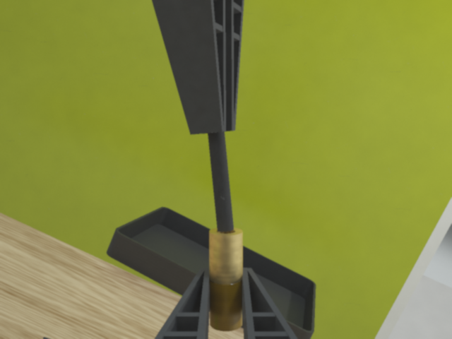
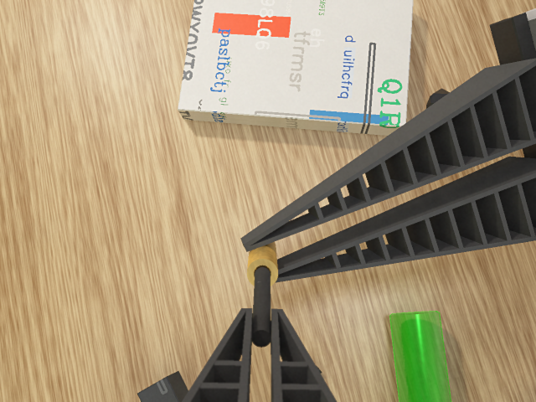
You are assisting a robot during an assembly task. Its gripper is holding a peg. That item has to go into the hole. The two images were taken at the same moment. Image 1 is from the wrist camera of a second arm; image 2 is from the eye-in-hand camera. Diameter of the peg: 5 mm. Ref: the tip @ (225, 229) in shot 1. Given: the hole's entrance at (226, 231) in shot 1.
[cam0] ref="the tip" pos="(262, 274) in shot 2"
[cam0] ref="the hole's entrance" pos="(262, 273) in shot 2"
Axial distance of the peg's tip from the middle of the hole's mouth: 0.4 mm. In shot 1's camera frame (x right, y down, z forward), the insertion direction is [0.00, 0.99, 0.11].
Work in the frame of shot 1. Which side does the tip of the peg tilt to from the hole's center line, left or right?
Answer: Right
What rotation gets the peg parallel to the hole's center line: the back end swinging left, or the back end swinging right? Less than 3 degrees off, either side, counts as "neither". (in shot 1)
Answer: Right
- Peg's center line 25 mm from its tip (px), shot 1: (217, 145)
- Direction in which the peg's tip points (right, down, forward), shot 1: [0.10, 0.99, 0.07]
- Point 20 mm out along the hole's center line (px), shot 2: (262, 297)
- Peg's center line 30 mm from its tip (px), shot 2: (261, 324)
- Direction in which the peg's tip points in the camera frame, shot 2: [0.00, -0.30, 0.95]
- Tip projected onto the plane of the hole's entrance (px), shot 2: (262, 274)
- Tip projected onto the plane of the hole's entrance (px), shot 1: (225, 231)
